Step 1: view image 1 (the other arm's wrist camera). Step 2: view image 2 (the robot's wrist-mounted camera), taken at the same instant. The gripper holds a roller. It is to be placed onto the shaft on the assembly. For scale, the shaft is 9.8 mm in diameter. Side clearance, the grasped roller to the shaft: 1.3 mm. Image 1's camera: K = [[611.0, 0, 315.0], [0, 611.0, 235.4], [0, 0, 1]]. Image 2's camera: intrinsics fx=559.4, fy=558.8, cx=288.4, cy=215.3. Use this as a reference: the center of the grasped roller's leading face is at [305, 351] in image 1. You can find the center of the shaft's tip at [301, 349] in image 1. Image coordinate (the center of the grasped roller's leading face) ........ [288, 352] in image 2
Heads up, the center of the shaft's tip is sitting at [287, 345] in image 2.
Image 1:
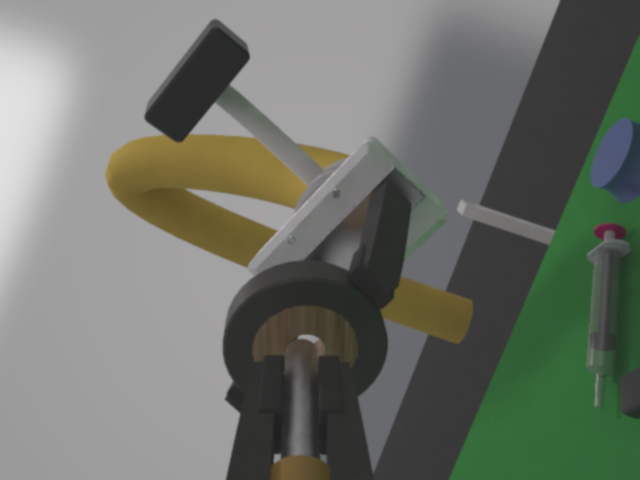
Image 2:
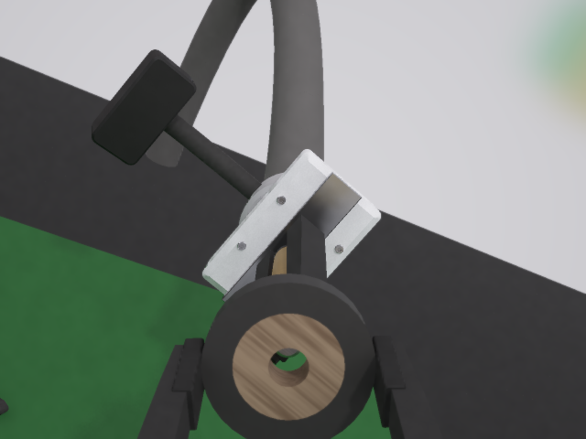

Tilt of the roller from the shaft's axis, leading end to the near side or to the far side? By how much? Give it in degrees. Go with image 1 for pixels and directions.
Far side, 1°
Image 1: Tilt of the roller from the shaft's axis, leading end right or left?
Right
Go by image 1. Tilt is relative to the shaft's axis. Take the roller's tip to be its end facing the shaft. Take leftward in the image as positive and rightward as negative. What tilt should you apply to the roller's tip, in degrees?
2°
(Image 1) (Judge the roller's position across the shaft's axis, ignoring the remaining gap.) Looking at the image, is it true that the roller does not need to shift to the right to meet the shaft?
Yes
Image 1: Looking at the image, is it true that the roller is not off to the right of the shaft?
No
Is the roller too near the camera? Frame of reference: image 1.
No
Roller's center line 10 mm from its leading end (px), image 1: [304, 333]
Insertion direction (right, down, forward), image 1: [0.01, 0.42, -0.91]
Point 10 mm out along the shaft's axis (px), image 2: [287, 358]
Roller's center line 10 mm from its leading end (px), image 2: [288, 365]
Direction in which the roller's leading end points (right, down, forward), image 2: [-0.01, -0.14, 0.99]
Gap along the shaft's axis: 1.2 mm
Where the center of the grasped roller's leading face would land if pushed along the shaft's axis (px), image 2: [288, 351]
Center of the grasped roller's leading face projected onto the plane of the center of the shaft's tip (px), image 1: [305, 353]
